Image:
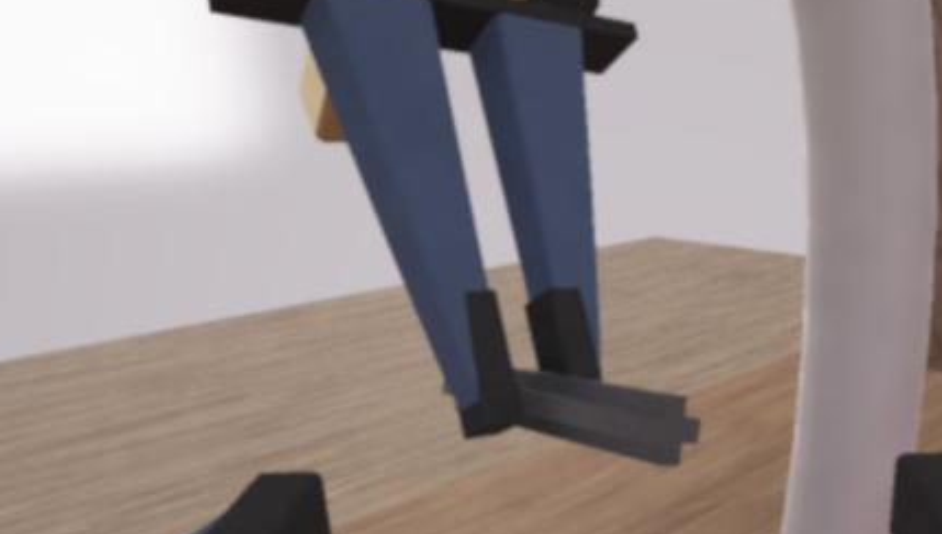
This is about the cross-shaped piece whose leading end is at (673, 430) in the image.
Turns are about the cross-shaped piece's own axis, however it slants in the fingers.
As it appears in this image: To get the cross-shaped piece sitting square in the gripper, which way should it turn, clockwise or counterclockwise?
counterclockwise
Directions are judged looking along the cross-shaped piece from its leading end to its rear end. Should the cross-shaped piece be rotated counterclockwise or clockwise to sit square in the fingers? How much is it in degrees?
counterclockwise, 9°
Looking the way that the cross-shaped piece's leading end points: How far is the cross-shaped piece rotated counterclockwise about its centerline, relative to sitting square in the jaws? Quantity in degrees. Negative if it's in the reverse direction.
9
